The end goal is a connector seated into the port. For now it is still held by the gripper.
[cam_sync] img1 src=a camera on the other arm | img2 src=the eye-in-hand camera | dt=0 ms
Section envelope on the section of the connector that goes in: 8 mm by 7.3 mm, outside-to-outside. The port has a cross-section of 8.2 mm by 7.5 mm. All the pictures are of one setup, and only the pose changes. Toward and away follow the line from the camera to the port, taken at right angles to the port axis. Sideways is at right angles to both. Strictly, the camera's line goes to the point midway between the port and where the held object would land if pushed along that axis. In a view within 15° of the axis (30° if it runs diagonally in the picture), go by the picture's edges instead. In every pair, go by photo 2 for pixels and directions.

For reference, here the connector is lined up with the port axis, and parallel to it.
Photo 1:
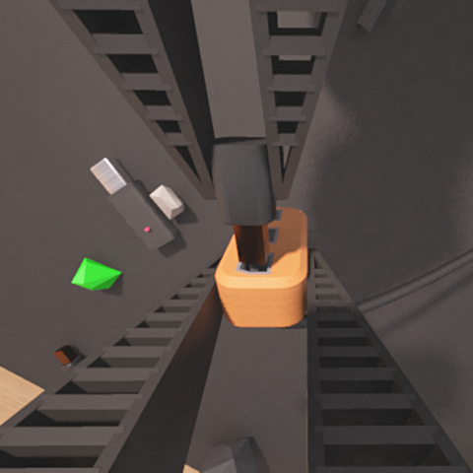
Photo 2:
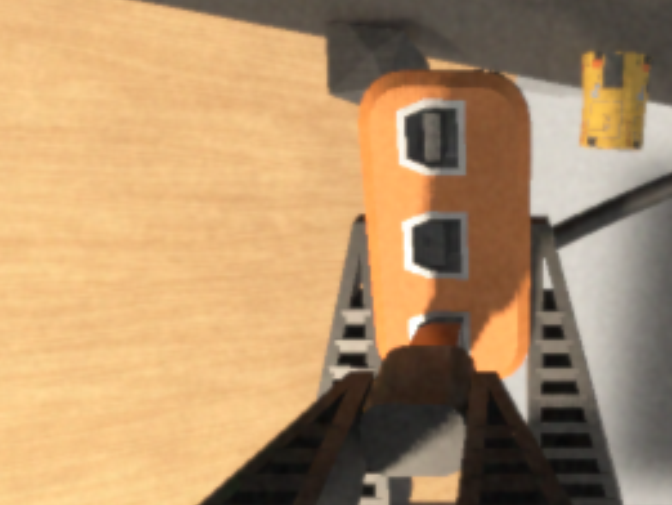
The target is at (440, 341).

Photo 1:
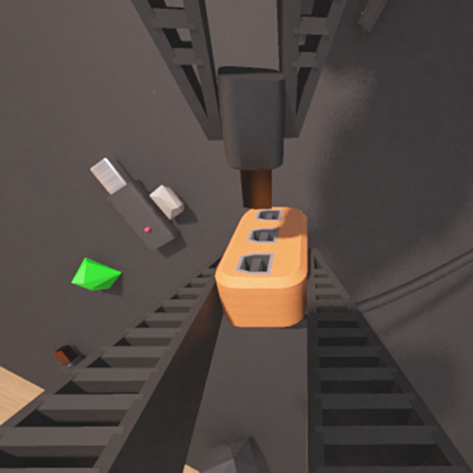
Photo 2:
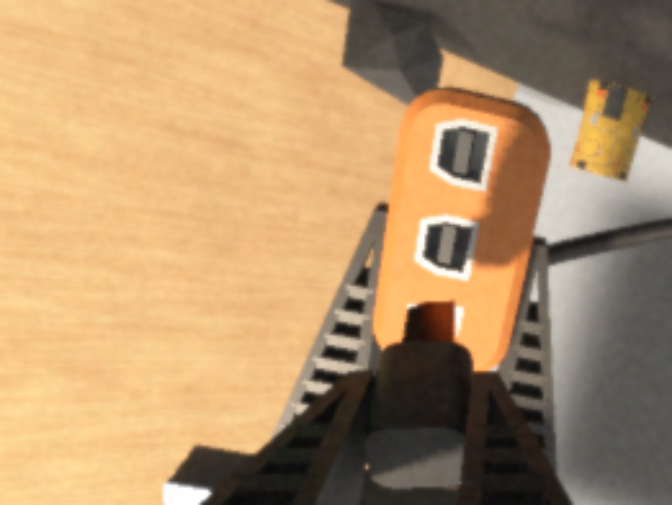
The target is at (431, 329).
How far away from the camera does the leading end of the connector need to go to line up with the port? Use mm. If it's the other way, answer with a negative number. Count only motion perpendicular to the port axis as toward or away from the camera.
+7

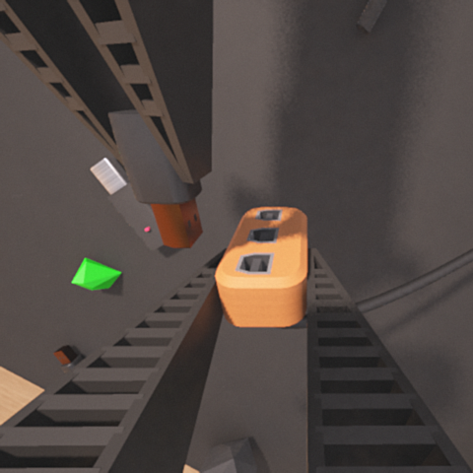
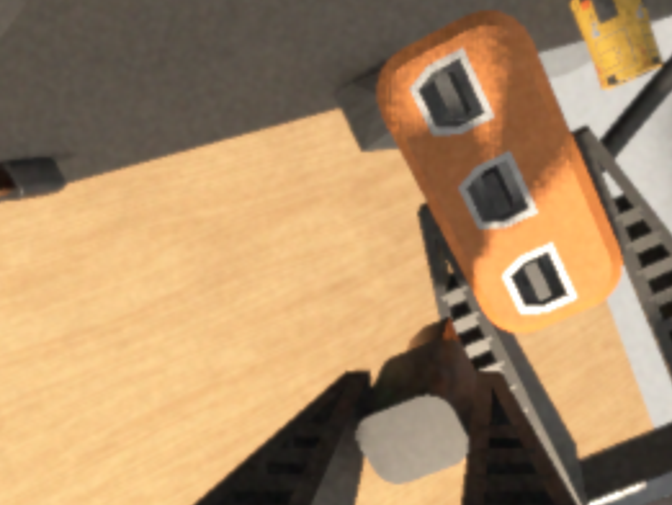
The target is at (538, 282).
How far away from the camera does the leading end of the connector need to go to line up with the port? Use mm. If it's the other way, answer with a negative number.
-10

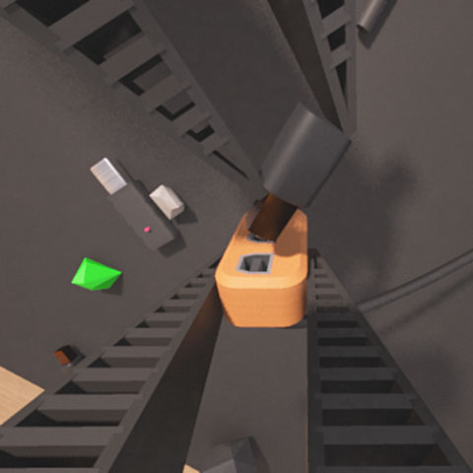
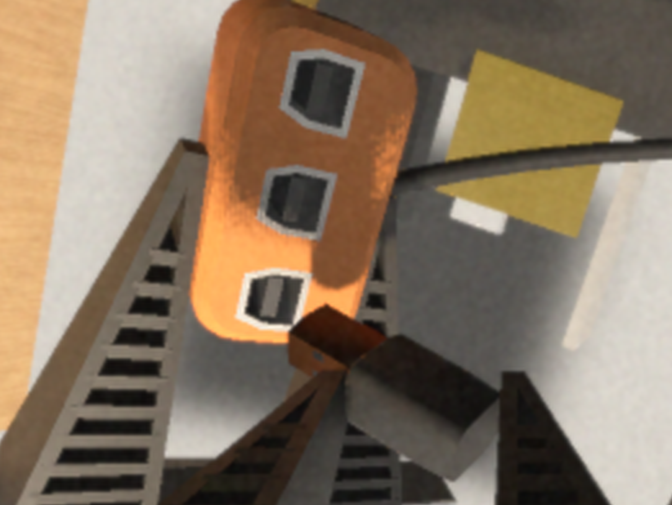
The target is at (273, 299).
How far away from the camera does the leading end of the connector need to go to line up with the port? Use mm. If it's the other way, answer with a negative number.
-1

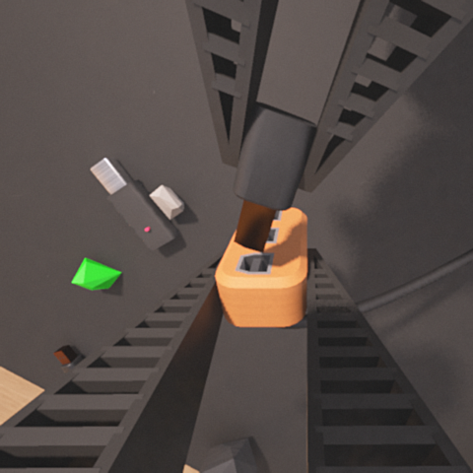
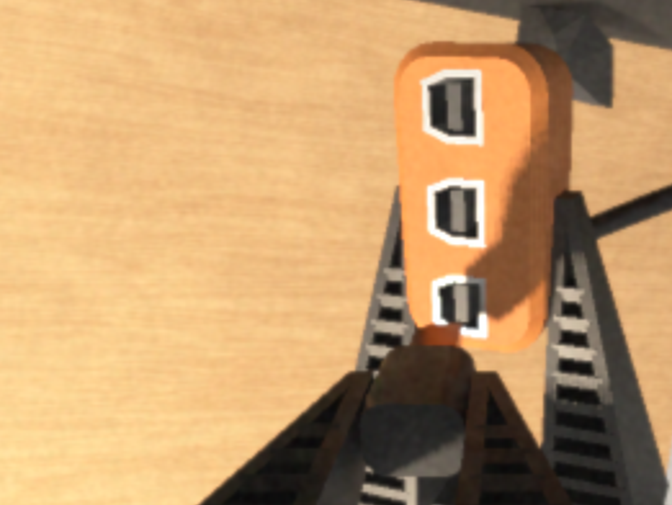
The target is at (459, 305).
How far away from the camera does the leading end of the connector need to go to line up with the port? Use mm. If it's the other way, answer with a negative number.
-2

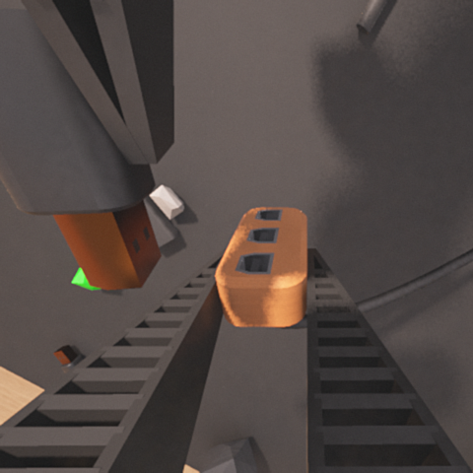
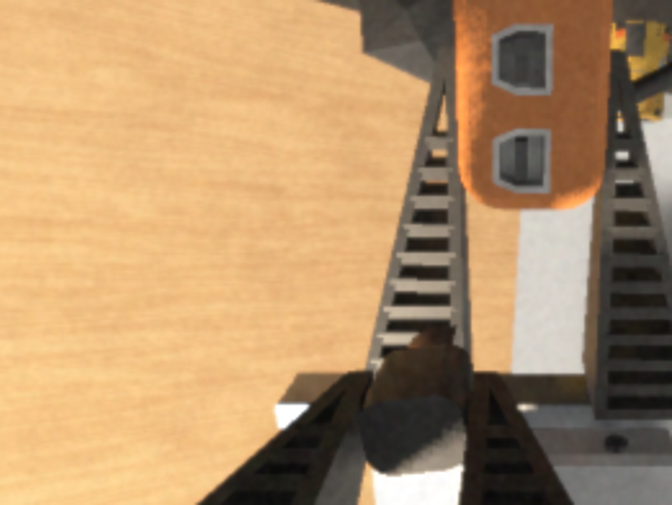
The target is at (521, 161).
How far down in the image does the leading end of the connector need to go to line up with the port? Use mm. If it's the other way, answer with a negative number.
-27
